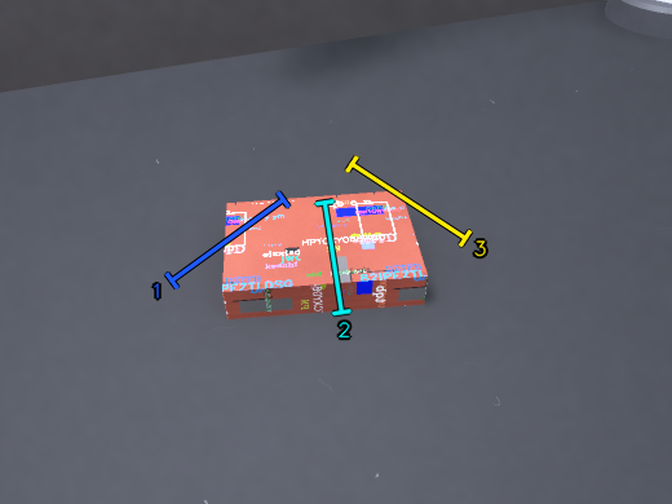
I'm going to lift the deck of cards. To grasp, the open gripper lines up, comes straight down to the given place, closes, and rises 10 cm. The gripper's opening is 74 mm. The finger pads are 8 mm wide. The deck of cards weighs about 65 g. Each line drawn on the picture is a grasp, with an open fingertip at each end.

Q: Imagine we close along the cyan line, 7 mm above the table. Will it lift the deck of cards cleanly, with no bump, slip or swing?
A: Yes.
